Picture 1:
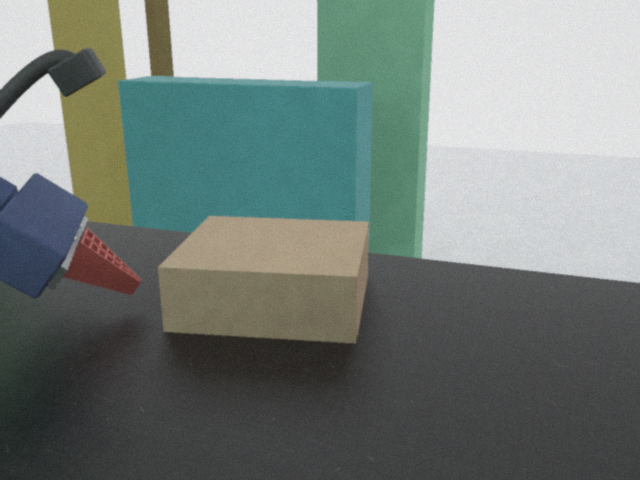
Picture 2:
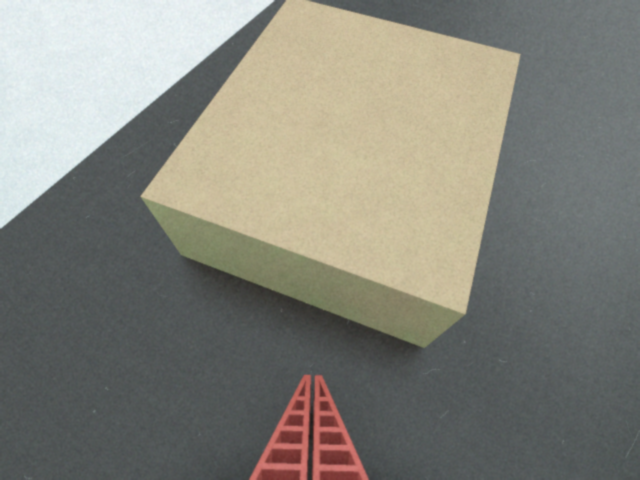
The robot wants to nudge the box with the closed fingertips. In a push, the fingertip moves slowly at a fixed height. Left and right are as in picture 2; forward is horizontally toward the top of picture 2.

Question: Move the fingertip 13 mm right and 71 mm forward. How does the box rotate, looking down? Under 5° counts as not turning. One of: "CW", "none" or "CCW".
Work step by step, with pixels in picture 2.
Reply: The push goes from [312, 388] to [338, 241].
In picture 2, it goes mostly up.
The center of mass is at [350, 154]. Projected to the push's height, it's at [348, 166].
The push's line passes through the center of mass.
Pushing up, through the center of mass, slides it with almost no turn.
Answer: none
